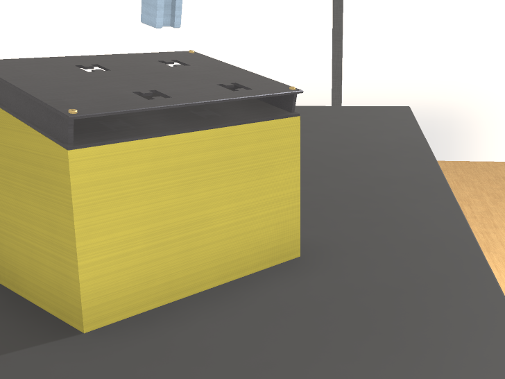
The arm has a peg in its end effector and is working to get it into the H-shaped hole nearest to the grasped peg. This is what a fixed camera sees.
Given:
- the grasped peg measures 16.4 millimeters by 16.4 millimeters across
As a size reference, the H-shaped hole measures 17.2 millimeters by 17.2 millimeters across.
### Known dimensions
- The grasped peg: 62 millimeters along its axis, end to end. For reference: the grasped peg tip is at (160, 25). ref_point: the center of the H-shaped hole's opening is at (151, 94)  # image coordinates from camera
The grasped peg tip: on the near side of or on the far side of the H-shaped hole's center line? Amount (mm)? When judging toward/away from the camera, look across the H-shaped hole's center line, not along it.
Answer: Unclear from this view: probably between 8.0 mm to the near side and 2.0 mm to the far side. A closer look or another angle would help.
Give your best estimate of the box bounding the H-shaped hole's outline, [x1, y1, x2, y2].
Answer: [133, 90, 170, 99]
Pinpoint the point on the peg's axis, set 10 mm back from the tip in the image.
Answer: (161, 7)
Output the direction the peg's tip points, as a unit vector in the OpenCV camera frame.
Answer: [-0.12, 0.91, 0.40]
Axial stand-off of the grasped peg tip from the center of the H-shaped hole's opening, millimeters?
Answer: 41.7 mm
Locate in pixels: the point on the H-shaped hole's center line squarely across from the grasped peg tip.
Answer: (156, 24)
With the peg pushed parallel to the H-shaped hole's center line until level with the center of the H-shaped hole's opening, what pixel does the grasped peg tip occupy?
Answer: (155, 96)
